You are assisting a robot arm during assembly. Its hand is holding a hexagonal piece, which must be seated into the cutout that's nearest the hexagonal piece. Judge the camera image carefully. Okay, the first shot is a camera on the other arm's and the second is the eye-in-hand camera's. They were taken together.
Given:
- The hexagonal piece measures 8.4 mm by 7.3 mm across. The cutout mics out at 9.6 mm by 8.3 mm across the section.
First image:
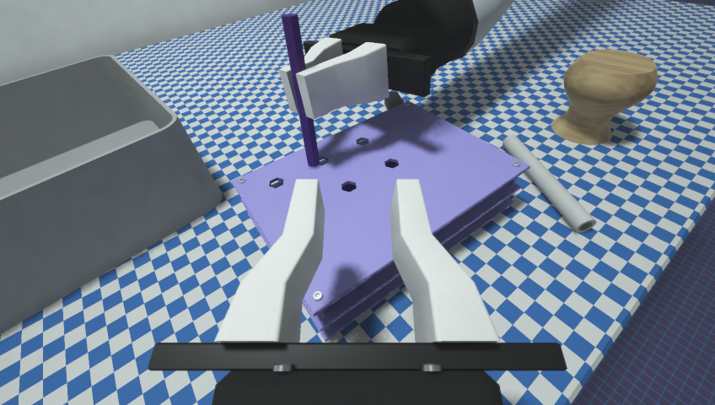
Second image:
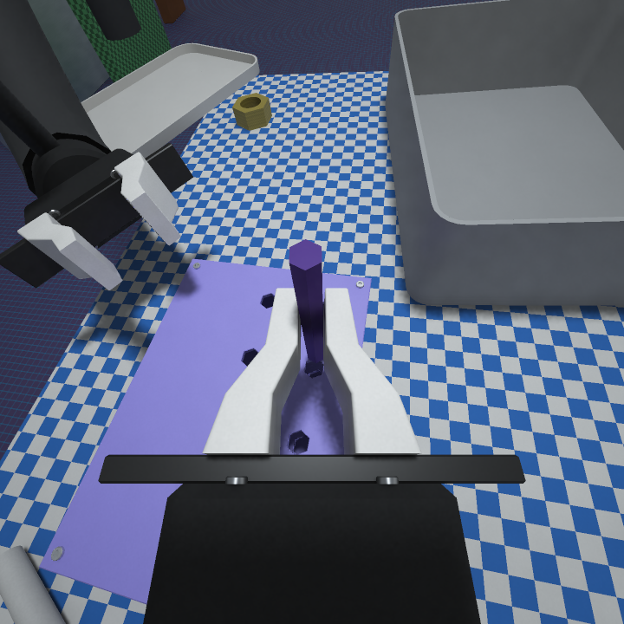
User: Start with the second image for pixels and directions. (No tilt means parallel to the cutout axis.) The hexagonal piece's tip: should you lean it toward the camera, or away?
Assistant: toward
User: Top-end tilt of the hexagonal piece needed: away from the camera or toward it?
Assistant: The top end needs tilting 6° away from the camera.
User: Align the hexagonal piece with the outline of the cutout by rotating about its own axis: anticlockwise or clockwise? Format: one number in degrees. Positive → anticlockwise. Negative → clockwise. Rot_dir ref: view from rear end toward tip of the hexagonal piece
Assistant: -11
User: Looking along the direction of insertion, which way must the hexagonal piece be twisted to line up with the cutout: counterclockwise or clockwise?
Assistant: clockwise
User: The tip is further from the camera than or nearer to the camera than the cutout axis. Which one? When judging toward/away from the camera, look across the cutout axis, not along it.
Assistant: Further
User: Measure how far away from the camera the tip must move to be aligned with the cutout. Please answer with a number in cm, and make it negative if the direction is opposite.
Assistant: -0.56
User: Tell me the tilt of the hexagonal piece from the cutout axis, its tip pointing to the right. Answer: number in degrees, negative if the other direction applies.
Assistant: -2
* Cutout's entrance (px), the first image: (322, 160)
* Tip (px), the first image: (313, 163)
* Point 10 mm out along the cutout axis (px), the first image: (319, 147)
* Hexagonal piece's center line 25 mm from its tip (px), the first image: (307, 126)
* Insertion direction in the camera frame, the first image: [0.08, 0.68, 0.72]
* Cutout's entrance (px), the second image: (313, 367)
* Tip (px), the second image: (315, 354)
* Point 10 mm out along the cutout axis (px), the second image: (311, 360)
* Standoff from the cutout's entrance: 0.12 cm
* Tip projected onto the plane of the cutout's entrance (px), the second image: (316, 355)
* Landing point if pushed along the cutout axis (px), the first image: (314, 164)
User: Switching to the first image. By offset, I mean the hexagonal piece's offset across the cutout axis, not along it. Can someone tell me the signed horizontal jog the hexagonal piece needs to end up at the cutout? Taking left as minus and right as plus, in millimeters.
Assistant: +5.6 mm
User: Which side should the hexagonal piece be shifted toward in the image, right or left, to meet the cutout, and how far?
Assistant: Right, 5.6 mm
